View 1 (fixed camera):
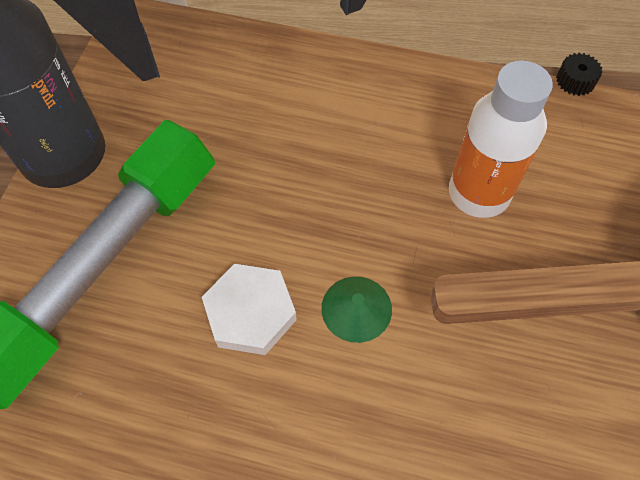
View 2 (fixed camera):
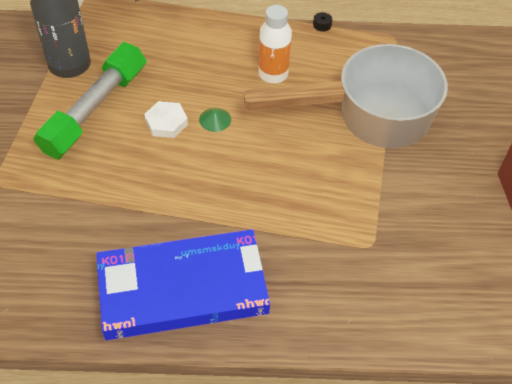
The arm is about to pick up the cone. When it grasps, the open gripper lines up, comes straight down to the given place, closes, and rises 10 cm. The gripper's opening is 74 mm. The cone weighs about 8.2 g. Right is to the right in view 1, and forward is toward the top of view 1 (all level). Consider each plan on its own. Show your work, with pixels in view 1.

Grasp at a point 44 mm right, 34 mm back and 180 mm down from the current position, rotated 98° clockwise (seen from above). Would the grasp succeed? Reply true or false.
Open fingertips: (335, 250) and (371, 361)
Their height above the table: 8 mm
Way in: clear.
The fingers overlap it by 8 mm from their tips.
They meet a corner or a slope.
That's too steep for friction to hold.
Answer: false

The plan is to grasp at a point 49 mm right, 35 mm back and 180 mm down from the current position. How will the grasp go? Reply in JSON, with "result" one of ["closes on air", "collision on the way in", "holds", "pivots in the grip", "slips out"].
Open fingertips: (303, 328) and (415, 281)
Their height above the table: 8 mm
Way in: clear.
The fingers overlap it by 8 mm from their tips.
They meet a corner or a slope.
That's too steep for friction to hold.
Answer: {"result": "slips out"}
